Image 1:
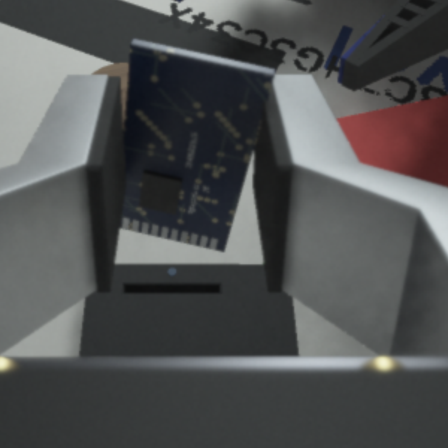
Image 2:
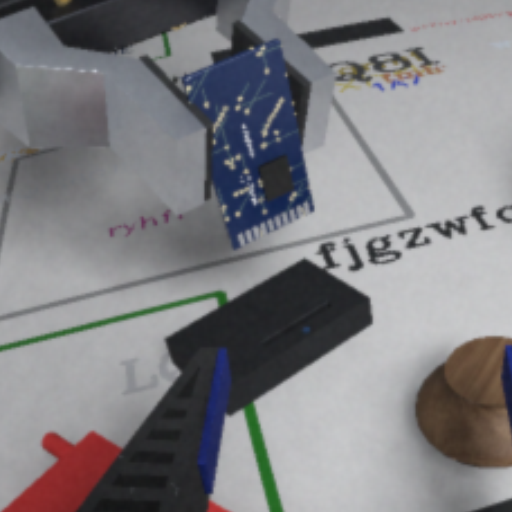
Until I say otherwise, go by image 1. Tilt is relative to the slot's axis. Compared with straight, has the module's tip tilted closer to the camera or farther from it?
Closer to the camera.
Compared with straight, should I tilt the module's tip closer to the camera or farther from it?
Farther from the camera.
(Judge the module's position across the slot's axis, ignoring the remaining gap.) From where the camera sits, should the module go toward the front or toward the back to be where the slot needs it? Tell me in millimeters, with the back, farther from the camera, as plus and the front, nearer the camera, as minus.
+2.3 mm
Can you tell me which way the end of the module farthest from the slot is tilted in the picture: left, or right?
Right
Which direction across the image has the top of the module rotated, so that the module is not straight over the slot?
Right
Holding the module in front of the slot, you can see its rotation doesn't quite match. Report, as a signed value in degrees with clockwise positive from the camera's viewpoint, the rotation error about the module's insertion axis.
+11 degrees
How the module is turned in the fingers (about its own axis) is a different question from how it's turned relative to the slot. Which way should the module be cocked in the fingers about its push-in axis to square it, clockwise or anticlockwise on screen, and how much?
anticlockwise, 11°
